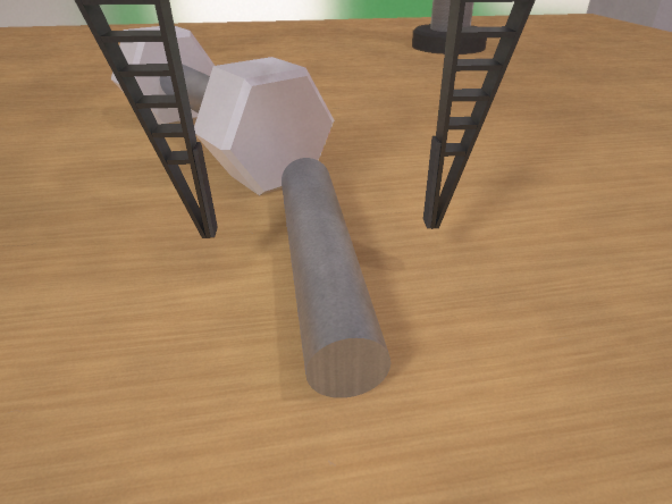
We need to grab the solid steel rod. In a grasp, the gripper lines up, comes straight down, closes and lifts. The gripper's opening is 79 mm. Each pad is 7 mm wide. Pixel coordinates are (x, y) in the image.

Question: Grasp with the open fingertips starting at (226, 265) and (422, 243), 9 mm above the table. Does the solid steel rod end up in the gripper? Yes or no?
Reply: Yes
